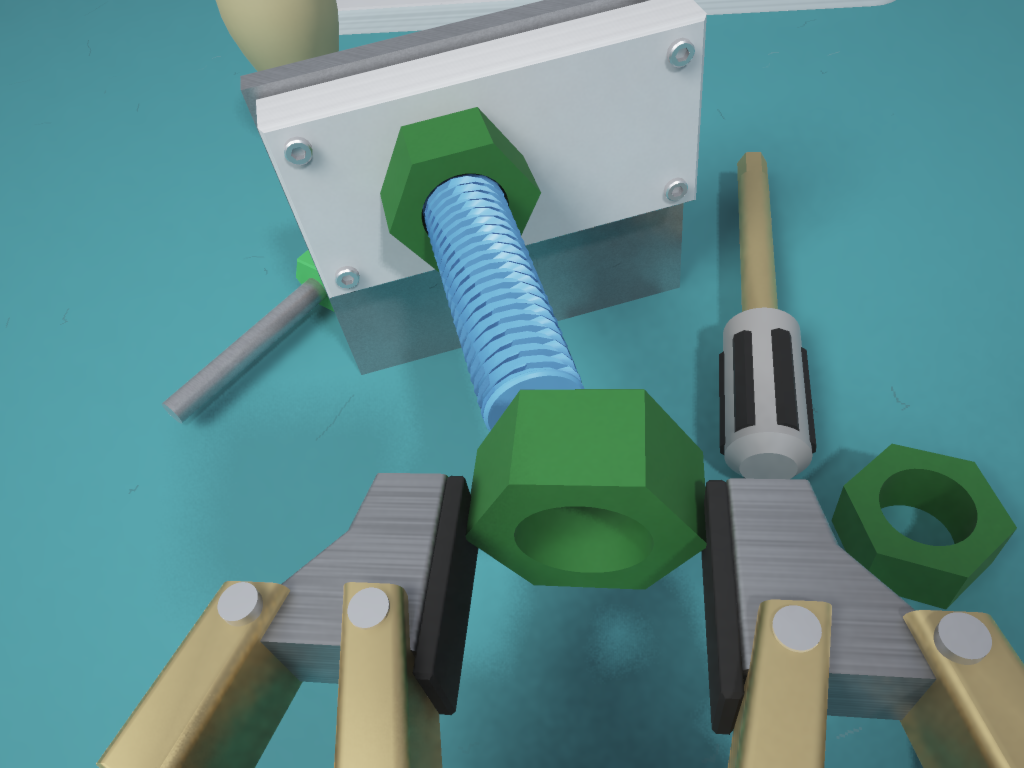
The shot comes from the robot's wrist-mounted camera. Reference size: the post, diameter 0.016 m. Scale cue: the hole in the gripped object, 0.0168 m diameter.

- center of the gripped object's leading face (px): (587, 448)
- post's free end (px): (536, 410)
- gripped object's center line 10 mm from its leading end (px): (584, 515)
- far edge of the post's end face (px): (547, 438)
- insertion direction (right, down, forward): [-0.24, -0.72, 0.66]
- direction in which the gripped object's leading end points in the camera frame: [0.10, -0.77, 0.62]
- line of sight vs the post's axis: 51.7°
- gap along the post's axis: 12 mm
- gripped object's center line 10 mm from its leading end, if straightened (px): (612, 511)
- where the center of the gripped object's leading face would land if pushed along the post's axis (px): (562, 384)
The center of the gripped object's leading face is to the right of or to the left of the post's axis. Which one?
right
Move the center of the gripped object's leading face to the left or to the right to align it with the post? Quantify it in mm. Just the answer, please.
5 mm left
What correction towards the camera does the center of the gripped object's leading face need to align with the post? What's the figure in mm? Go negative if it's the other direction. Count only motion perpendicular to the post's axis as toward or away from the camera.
-3
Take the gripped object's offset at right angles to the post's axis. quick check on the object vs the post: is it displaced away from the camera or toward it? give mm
toward the camera, 3 mm
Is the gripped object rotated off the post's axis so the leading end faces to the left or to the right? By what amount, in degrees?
20.0° right
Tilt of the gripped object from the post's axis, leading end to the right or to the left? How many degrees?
20.0° right
